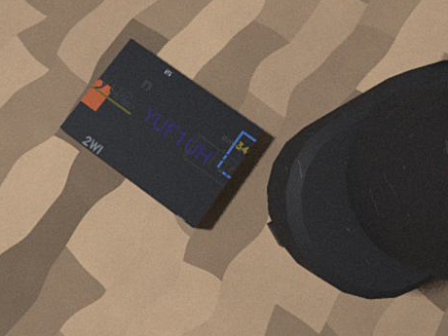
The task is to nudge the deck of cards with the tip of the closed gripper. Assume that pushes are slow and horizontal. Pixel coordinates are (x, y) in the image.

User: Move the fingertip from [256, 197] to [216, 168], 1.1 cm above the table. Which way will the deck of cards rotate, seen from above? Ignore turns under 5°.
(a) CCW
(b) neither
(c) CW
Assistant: b
